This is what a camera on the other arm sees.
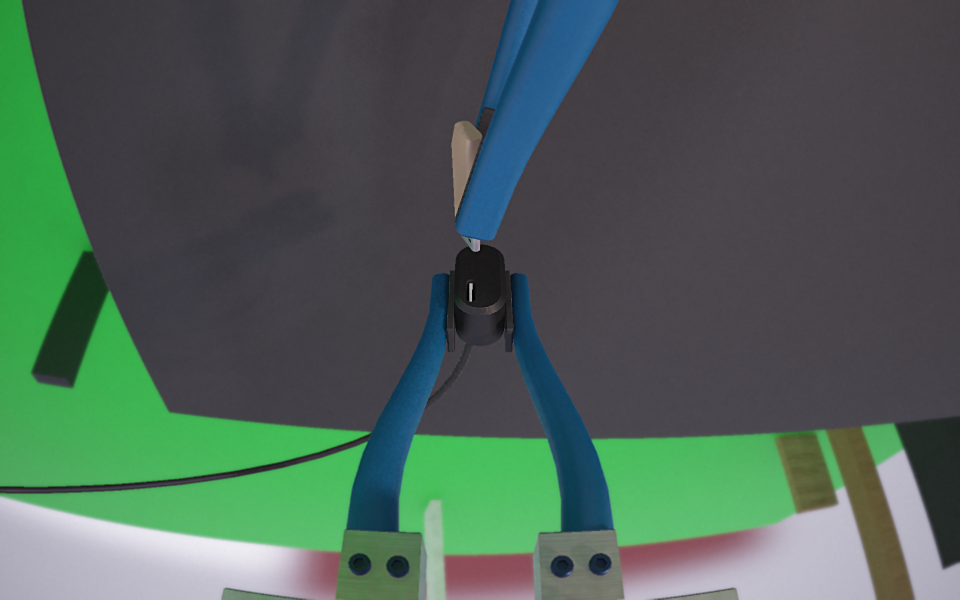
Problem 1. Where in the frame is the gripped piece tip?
(470, 242)
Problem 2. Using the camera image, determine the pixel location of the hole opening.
(470, 290)
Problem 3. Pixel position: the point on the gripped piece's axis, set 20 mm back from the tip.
(469, 190)
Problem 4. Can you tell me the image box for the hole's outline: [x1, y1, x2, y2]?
[465, 279, 475, 301]
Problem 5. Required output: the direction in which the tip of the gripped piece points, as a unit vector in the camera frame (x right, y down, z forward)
[0.00, 0.59, 0.81]
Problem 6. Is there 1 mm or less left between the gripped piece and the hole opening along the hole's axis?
No
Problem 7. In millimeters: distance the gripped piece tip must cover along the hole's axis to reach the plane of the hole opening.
10 mm
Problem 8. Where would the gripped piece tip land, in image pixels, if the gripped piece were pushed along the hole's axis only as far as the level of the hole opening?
(471, 268)
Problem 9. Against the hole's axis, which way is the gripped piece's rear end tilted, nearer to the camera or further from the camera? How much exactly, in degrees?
5° nearer
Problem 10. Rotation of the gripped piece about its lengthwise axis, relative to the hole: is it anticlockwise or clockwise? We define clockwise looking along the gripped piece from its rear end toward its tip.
Anticlockwise
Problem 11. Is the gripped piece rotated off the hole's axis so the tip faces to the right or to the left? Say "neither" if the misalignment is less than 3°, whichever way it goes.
neither
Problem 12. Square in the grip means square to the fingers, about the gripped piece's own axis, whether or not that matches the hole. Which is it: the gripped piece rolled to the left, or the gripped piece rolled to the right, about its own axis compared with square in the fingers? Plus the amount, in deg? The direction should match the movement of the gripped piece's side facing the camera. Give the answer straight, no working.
31° right
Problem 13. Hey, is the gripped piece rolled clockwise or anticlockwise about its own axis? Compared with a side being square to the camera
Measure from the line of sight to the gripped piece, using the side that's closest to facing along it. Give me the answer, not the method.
Anticlockwise
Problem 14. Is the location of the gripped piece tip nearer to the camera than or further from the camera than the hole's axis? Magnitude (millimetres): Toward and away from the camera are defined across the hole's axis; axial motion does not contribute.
9 mm further
